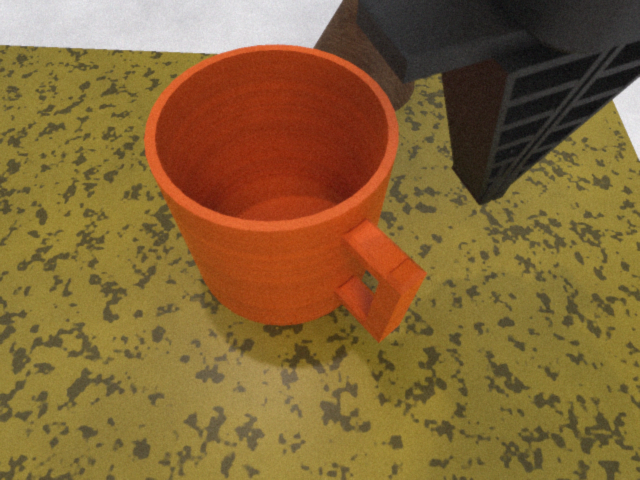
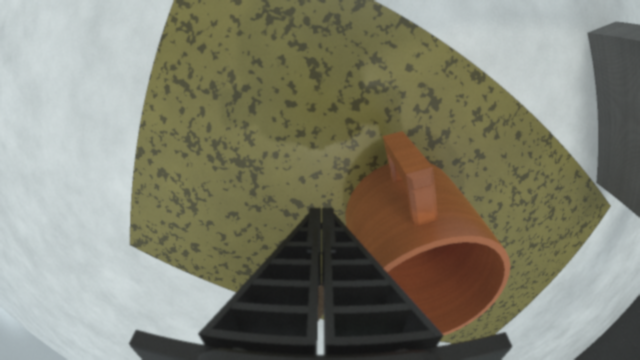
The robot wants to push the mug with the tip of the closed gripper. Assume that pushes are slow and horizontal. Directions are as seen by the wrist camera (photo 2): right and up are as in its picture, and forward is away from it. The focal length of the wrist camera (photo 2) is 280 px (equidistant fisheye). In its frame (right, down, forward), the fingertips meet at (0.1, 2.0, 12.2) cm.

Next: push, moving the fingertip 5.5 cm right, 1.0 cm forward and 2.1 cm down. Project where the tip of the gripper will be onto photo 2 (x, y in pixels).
(429, 259)

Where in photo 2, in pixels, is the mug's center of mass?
(414, 236)

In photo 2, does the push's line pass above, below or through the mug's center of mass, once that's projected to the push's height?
Above it

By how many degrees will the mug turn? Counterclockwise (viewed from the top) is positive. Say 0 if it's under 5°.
-9
